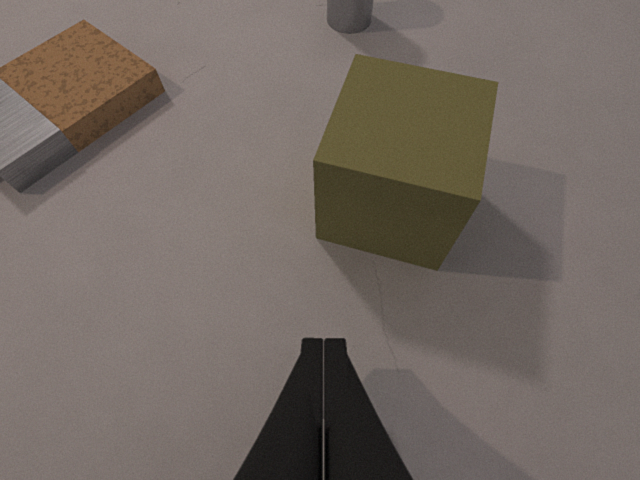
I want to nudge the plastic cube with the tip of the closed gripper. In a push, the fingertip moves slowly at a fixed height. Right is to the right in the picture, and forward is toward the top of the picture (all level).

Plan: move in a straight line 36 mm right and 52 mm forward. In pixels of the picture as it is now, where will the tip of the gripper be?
[434, 200]

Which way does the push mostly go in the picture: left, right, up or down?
up

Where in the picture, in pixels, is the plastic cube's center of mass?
[398, 167]

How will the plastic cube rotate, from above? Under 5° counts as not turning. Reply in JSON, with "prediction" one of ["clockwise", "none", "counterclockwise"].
{"prediction": "counterclockwise"}
